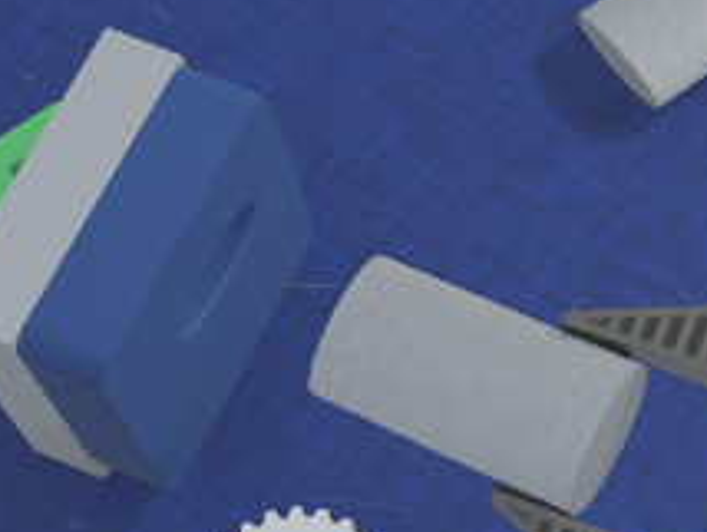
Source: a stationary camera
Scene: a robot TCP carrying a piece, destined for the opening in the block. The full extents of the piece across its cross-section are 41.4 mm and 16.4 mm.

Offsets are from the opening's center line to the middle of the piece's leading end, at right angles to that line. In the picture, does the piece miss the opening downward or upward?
It misses downward in the picture.

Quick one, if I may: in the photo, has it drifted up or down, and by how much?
Down, 2 mm

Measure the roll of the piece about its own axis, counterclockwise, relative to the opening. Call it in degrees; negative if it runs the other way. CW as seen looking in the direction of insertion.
+13

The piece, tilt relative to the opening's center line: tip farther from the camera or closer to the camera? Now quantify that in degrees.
Farther, 18 degrees

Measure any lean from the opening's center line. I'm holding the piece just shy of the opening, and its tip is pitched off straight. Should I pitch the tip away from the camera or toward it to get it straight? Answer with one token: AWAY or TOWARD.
TOWARD

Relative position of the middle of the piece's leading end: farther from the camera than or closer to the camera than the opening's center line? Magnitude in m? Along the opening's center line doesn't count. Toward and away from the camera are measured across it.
Hard to tell from this view: somewhere between 0.012 m closer and 0.001 m closer. I'd look again from closer, or from another side.
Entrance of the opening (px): (219, 267)
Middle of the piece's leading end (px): (347, 324)
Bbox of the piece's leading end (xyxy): [309, 255, 385, 393]
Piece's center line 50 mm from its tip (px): (493, 389)
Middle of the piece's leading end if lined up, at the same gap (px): (352, 320)
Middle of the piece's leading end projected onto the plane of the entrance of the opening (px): (214, 271)
